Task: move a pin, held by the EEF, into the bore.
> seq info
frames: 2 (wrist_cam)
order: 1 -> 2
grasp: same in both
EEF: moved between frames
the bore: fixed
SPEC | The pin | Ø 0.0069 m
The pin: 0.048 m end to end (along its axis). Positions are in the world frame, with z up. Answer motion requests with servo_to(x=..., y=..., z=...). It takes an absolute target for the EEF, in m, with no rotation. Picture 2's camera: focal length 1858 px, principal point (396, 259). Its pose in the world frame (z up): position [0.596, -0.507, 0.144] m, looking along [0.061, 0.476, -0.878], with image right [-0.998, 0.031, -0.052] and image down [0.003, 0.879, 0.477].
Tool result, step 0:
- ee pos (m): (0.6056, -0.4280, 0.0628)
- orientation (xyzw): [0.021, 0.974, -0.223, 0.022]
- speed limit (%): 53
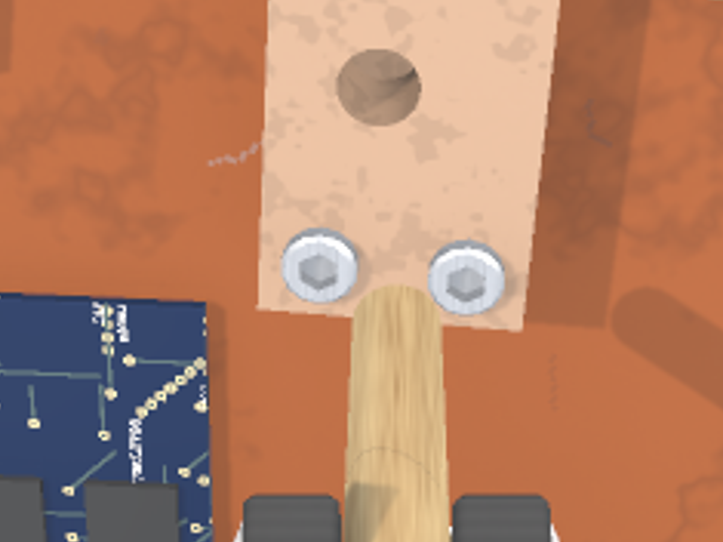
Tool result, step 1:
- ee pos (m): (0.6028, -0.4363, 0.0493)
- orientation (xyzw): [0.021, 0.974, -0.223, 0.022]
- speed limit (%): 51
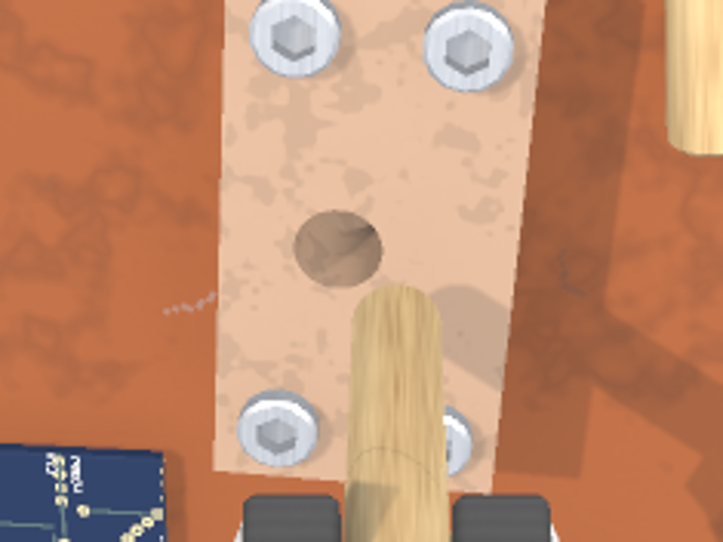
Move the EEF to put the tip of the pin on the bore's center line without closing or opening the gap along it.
servo_to(x=0.6078, y=-0.4392, z=0.0493)
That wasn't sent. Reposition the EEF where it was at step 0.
servo_to(x=0.6056, y=-0.4280, z=0.0628)
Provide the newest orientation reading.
[0.021, 0.974, -0.223, 0.022]
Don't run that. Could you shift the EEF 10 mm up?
servo_to(x=0.6028, y=-0.4363, z=0.0593)
